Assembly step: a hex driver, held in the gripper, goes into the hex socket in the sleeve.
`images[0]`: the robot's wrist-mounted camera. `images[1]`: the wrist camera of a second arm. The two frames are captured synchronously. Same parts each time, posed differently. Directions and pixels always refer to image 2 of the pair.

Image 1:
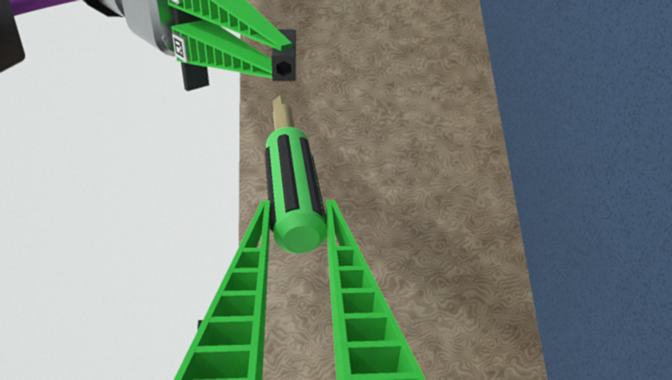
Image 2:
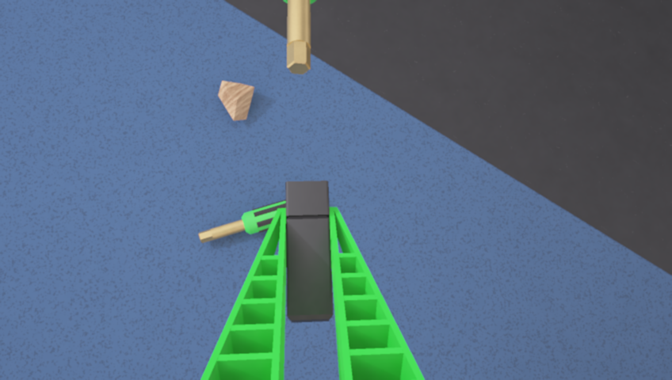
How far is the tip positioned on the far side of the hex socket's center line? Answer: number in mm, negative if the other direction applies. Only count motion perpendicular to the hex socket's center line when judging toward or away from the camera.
-0.2

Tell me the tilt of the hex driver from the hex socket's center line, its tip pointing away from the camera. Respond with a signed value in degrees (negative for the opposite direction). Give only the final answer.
-5

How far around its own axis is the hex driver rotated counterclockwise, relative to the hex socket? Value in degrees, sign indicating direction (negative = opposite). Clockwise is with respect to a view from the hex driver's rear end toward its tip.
+8
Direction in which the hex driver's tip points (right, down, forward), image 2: [0.02, 0.92, -0.39]
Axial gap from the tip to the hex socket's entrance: 48.3 mm

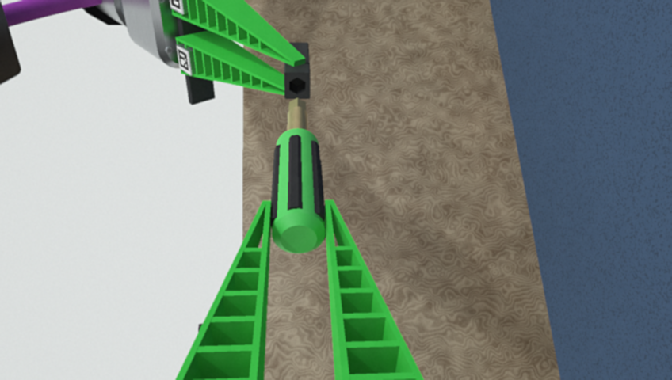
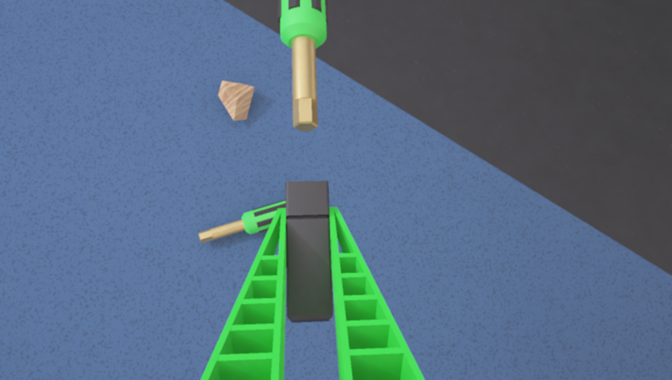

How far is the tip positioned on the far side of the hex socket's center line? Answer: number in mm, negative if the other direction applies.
0.0

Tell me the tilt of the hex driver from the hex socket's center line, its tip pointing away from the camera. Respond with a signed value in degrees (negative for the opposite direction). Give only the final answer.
0

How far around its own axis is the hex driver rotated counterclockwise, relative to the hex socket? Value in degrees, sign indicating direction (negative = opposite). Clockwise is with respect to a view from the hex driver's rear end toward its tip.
0
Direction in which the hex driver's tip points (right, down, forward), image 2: [0.04, 0.95, -0.31]
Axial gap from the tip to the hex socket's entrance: 23.5 mm

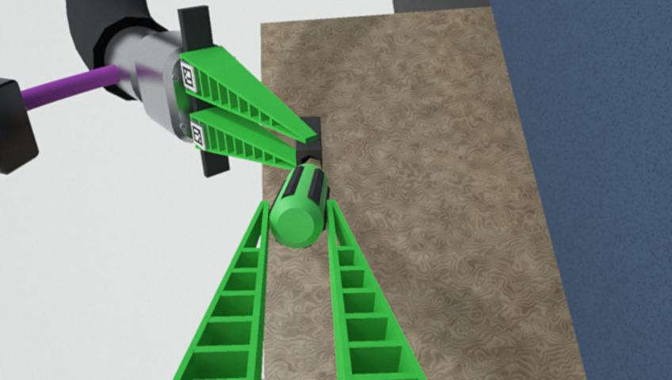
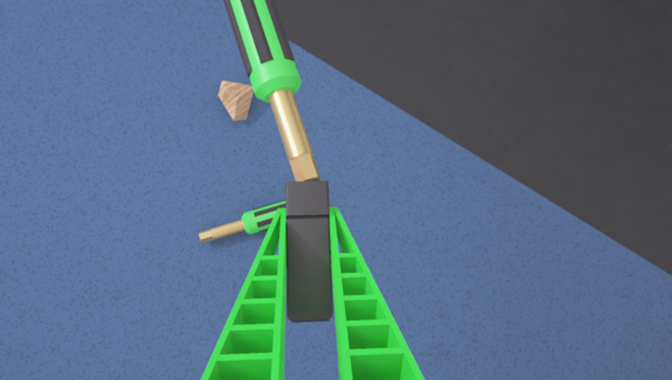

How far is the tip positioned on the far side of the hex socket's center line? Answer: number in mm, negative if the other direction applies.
+1.9

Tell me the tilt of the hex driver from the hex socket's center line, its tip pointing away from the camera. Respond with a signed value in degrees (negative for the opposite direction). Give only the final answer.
+3

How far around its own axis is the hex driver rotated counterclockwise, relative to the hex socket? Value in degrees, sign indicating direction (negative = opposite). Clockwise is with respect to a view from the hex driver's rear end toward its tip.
+12
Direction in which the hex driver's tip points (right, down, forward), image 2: [0.31, 0.92, -0.23]
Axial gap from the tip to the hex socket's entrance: 2.1 mm

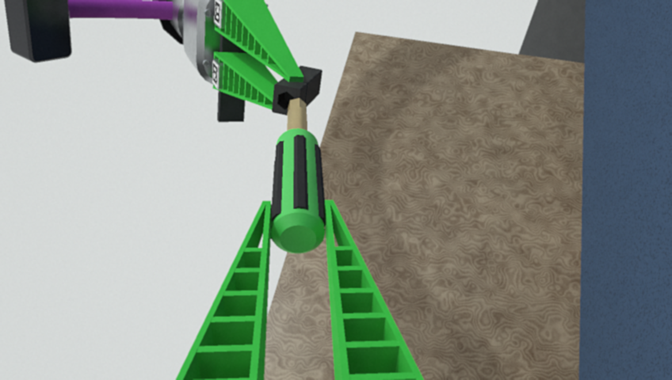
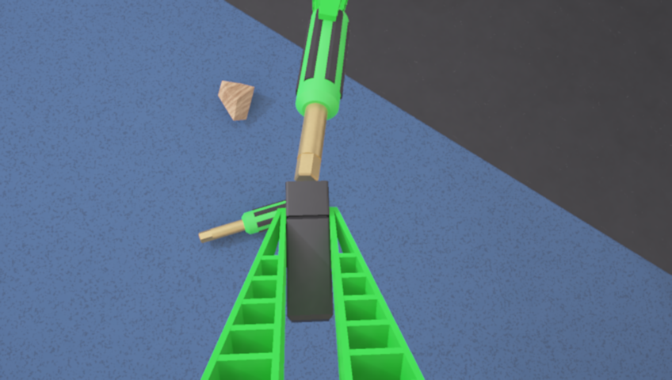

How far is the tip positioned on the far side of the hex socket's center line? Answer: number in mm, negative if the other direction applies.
+7.3

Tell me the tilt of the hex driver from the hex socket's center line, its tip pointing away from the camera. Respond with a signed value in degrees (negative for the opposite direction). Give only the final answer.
-18

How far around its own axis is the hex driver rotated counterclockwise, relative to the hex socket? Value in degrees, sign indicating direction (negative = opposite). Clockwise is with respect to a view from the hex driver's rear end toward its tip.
-9
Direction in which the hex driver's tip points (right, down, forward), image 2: [-0.08, 0.81, -0.58]
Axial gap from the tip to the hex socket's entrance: 5.0 mm
